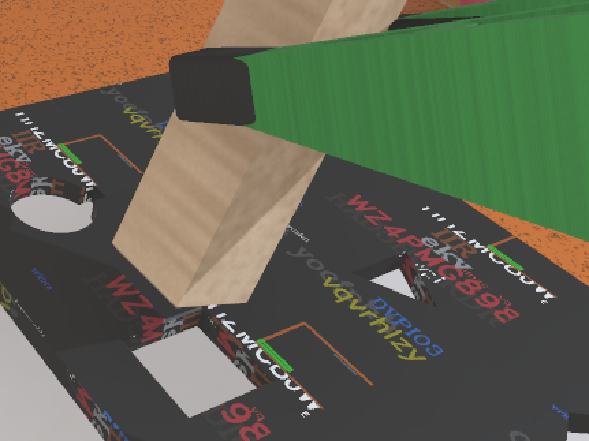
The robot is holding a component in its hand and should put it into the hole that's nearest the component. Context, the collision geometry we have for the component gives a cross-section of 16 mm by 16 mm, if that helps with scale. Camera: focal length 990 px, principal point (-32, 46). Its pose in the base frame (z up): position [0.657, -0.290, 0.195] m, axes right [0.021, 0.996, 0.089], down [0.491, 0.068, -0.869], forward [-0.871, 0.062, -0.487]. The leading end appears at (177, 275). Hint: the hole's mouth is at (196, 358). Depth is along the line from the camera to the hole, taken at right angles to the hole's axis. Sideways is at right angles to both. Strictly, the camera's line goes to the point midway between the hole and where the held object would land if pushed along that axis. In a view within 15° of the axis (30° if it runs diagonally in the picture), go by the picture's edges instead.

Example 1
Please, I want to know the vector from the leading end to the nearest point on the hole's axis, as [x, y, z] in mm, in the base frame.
[7.5, 3.4, 0.0]

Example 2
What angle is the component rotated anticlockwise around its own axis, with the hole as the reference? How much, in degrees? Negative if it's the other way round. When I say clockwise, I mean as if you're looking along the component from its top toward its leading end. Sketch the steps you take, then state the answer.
Across its leading end, its midline runs from (147, 247) to (209, 305)
Matched to the hole, that would run from (148, 247) to (208, 305)
So it's rolled about 1° anticlockwise
So: 1

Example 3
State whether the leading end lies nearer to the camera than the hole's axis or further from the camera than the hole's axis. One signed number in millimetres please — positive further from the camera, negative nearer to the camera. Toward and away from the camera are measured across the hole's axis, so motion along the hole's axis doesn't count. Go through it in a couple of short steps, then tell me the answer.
Leading end at (177, 275), hole at (196, 358)
Gap along the axis ≈ 10.1 mm
Pushed straight in, it lands at (165, 322)
Its miss has a component of 24.5 px further from the camera
Scale that way ≈ 4.37 px/mm
Offset = 24.5 / 4.37 = 5.6 mm
So: 5.6

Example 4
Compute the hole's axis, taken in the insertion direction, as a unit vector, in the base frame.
[0.00, 0.00, -1.00]

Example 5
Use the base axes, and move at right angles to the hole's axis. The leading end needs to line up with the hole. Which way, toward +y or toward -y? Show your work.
Move to the right ≈ 6.0 mm, along [0.38, 0.93, 0.00]
Move further from the camera ≈ -5.6 mm, along [-0.93, 0.38, 0.00]
y: 6.0 × 0.93 + -5.6 × 0.38 = 3.5 mm
So: +y

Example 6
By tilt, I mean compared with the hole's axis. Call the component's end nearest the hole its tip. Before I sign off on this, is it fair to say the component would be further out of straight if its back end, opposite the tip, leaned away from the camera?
Yes

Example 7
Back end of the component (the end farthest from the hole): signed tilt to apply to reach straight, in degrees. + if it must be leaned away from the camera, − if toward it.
-15°

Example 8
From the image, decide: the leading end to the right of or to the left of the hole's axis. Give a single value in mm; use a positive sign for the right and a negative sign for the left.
-6.0

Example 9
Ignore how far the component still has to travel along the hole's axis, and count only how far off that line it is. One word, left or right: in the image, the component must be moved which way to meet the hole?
right

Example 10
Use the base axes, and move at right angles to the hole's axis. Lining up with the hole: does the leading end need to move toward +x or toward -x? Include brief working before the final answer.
Move to the right ≈ 6.0 mm, along [0.38, 0.93, 0.00]
Move further from the camera ≈ -5.6 mm, along [-0.93, 0.38, 0.00]
x: 6.0 × 0.38 + -5.6 × -0.93 = 7.5 mm
So: +x

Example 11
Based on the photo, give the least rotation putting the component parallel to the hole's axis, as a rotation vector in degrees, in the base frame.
[15, 10, 0]

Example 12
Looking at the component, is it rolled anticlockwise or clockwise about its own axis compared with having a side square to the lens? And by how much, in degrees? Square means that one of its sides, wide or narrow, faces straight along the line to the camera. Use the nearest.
clockwise, 35 degrees
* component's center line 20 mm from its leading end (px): (231, 167)
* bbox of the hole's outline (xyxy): [121, 307, 273, 416]
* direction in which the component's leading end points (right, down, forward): [-0.34, 0.89, 0.30]
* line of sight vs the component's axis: 66 degrees
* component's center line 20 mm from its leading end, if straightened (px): (203, 173)
